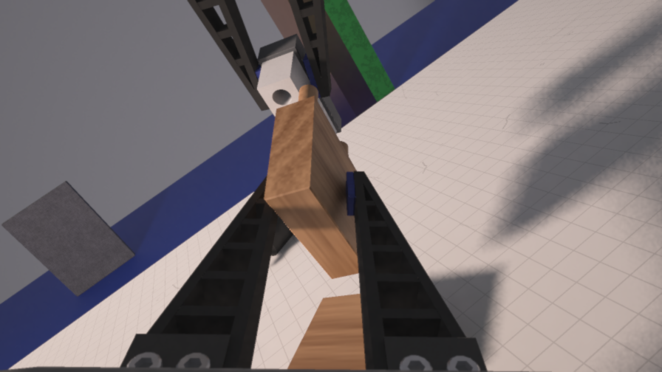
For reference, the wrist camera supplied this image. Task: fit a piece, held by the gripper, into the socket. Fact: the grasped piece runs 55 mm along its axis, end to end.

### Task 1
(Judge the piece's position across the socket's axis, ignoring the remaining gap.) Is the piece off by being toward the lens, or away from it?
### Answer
Toward the lens, 4.1 mm.

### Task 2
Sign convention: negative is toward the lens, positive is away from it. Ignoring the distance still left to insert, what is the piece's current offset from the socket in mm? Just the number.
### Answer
-4.1

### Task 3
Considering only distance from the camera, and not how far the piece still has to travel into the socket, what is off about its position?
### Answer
It is too close to the camera

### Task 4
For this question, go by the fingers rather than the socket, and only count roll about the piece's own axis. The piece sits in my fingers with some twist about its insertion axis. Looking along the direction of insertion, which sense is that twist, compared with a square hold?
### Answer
Counterclockwise

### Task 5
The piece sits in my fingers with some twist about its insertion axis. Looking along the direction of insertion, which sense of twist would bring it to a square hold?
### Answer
Clockwise

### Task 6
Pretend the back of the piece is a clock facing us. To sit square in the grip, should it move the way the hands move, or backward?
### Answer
It should move the way the hands move, 24°.

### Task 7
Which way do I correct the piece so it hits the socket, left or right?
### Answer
left

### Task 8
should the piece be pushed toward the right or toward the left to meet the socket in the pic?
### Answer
toward the left
